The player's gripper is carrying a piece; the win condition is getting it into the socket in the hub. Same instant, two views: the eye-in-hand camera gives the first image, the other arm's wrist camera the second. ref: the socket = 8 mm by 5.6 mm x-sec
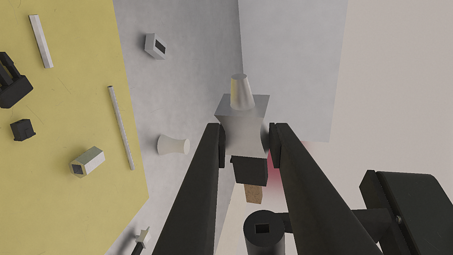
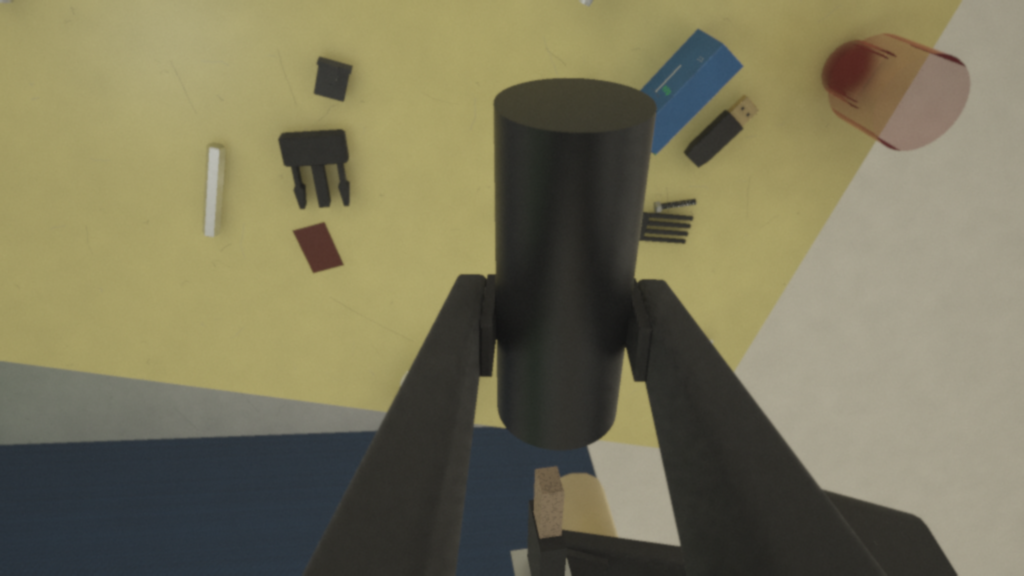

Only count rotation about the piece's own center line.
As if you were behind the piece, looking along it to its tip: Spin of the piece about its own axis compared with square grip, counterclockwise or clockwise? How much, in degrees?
14° clockwise
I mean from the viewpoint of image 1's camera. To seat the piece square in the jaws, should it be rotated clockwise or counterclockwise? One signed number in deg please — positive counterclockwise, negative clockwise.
14
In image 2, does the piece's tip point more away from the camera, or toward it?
toward
